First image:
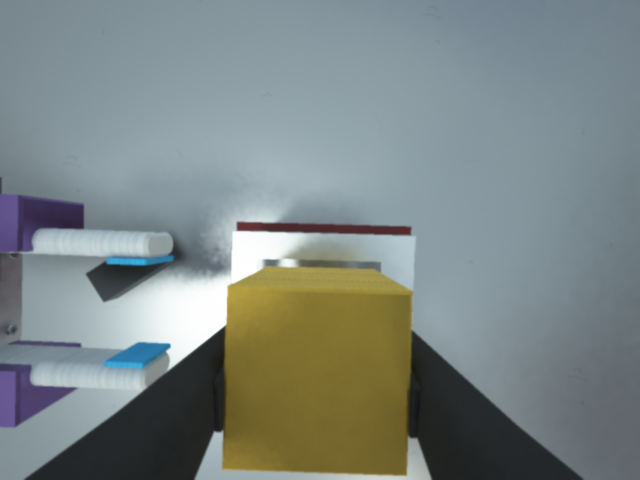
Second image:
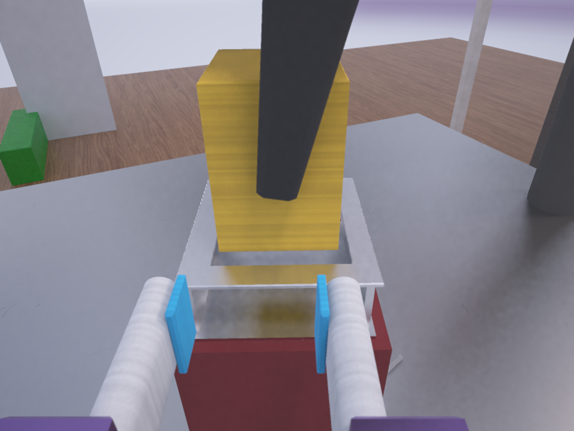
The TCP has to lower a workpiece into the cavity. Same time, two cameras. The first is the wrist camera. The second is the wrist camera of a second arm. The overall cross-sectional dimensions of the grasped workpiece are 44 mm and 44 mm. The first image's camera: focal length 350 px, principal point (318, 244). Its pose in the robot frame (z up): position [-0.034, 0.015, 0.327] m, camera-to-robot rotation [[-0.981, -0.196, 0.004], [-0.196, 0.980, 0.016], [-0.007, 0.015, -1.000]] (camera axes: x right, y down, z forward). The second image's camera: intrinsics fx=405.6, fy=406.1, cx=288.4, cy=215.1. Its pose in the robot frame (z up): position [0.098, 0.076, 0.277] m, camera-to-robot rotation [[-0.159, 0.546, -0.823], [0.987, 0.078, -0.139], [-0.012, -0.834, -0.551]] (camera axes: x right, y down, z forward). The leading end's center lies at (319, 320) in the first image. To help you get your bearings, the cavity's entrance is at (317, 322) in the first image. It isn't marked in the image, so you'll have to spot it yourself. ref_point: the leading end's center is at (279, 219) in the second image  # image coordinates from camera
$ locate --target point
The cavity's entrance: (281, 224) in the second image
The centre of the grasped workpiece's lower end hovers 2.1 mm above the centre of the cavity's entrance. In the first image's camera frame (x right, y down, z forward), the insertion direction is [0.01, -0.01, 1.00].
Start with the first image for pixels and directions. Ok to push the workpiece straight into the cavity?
Yes. It's lined up and straight, so slide it straight in.
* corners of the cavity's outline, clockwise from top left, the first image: (256, 258), (381, 261), (377, 385), (253, 381)
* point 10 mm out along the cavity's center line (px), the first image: (316, 328)
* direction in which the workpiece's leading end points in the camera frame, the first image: [0.01, -0.01, 1.00]
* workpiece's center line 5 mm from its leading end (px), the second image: (278, 208)
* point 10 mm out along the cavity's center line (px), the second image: (281, 203)
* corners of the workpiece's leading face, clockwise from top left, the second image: (233, 193), (325, 192), (335, 250), (221, 251)
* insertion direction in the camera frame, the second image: [0.01, 0.83, 0.55]
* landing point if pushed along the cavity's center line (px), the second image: (279, 223)
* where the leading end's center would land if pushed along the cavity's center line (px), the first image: (319, 319)
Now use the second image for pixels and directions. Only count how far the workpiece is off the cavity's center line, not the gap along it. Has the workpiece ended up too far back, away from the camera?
Yes
